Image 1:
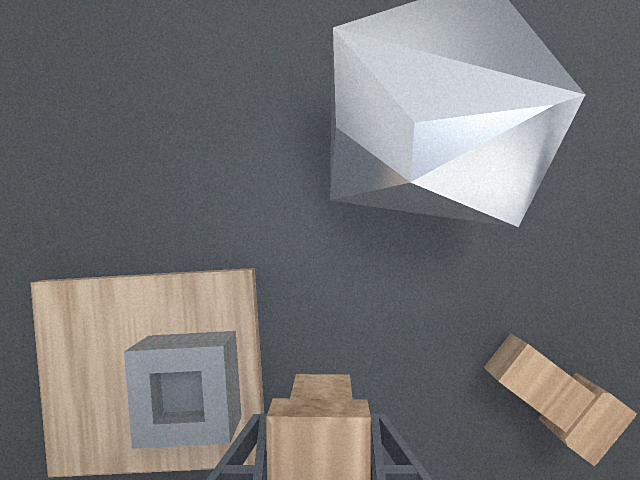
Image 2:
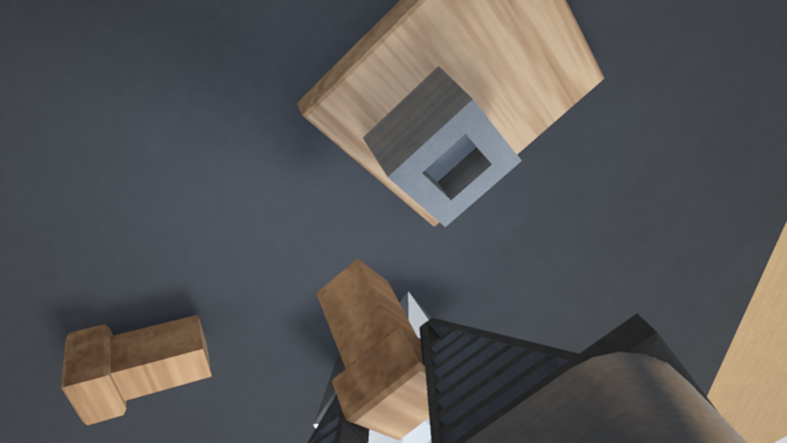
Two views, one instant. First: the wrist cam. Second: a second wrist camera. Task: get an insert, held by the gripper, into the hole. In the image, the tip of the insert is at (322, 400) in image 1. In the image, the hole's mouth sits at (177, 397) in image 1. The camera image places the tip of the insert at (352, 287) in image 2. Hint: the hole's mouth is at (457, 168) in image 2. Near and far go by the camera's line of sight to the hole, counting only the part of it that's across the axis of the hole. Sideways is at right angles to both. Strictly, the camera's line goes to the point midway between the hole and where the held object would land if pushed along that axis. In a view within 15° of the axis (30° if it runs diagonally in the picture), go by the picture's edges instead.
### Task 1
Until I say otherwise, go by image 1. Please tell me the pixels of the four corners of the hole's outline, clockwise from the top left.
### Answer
(149, 373), (201, 370), (204, 421), (153, 424)
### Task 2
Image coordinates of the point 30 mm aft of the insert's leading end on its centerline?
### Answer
(319, 455)
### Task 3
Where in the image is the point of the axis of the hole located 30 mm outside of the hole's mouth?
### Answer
(135, 448)
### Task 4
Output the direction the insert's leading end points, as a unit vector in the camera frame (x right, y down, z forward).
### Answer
[0.03, -0.05, 1.00]
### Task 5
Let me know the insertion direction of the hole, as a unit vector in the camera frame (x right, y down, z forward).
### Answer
[0.01, -0.06, 1.00]
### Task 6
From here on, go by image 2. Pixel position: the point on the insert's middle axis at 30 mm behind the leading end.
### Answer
(398, 383)
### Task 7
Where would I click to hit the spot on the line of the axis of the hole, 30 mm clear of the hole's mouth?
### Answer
(521, 245)
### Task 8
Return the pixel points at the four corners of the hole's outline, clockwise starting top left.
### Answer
(421, 173), (465, 133), (492, 164), (451, 200)
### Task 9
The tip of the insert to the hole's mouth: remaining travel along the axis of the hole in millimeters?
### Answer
7.1 mm
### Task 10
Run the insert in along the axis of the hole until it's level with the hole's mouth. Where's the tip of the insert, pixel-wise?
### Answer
(344, 268)
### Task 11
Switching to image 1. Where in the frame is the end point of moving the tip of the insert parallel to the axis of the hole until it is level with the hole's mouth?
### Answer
(323, 391)
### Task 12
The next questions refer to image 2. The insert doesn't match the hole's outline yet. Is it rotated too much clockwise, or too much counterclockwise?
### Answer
It's rotated too much clockwise.
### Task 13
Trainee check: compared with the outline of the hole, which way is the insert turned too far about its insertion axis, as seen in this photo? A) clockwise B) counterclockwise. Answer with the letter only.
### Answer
A
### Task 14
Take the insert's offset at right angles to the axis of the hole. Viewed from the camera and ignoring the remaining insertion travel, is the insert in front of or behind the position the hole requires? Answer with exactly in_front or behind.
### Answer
behind
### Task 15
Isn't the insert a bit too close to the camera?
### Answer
No
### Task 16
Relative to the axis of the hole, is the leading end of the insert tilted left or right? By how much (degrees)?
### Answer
Left, 1°
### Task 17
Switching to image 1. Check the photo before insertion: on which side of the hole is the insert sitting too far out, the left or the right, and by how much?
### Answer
The right, 35.1 mm
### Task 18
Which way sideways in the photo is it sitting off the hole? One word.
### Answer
right
